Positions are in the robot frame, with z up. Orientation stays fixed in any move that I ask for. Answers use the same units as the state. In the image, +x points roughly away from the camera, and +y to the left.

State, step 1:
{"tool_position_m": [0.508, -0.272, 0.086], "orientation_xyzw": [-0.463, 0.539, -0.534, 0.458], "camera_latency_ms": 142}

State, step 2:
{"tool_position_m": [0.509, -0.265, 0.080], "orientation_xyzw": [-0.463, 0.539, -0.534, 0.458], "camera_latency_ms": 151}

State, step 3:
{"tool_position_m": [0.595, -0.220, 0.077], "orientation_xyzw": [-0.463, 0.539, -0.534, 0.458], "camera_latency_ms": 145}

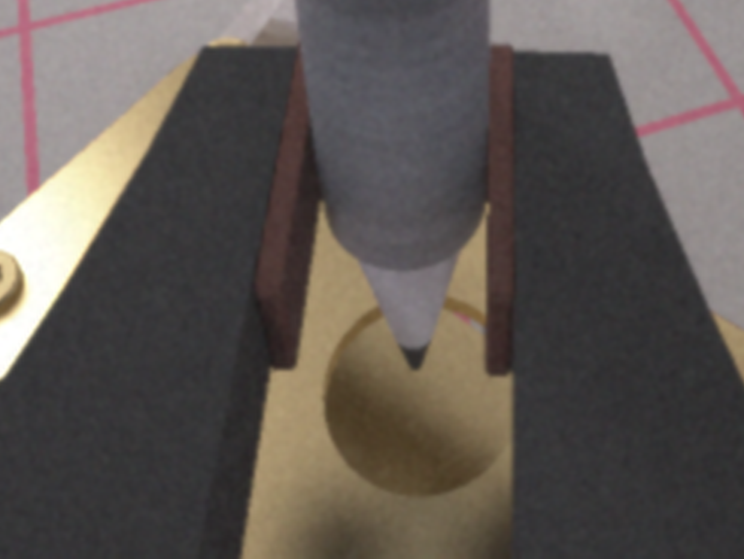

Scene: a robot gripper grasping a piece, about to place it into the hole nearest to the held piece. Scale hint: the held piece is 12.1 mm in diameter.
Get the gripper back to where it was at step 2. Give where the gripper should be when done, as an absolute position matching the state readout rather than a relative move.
[0.509, -0.265, 0.080]
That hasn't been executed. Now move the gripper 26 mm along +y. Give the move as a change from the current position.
[0.000, 0.026, 0.000]
